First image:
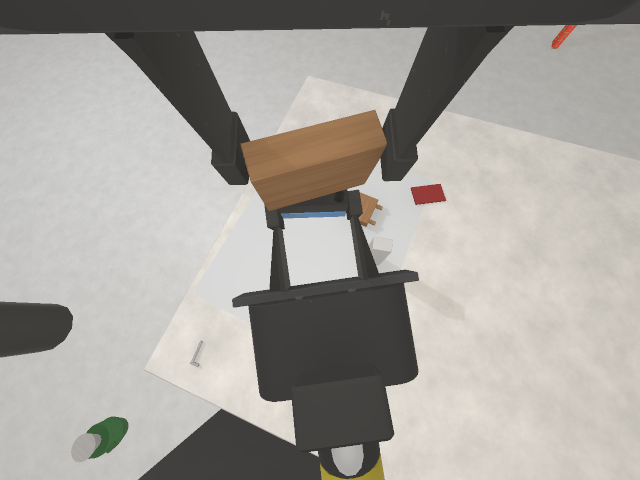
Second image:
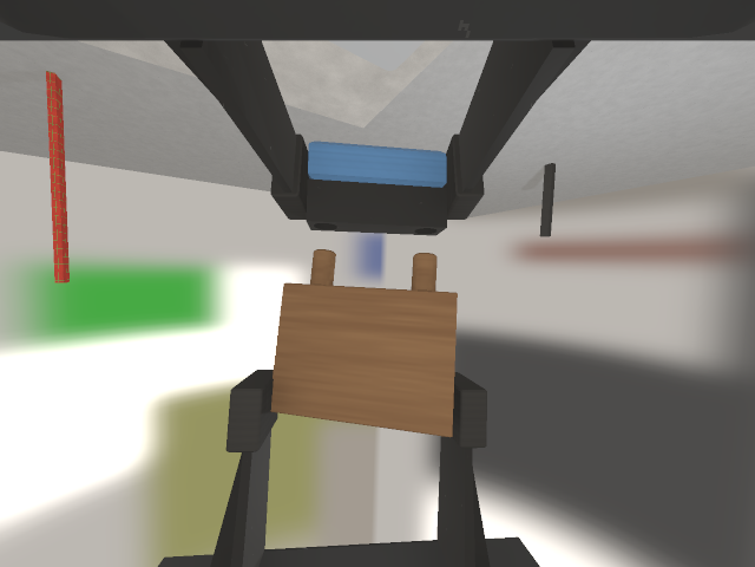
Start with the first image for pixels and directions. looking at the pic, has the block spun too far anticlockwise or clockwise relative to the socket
anticlockwise
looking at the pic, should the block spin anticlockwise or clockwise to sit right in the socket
clockwise
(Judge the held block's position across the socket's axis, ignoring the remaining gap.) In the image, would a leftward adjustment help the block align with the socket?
Yes
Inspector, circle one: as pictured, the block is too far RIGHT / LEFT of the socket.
Right
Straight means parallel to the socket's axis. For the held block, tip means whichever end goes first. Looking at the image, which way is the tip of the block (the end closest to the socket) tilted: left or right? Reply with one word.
left
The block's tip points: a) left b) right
a
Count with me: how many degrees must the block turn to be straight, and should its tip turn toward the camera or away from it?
3 degrees, toward the camera.
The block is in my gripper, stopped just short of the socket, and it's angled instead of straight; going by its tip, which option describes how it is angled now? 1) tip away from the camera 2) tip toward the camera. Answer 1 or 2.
1
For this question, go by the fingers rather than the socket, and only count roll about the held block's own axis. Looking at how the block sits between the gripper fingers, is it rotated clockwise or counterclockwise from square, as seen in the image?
Counterclockwise
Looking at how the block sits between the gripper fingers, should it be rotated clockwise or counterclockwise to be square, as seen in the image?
Clockwise
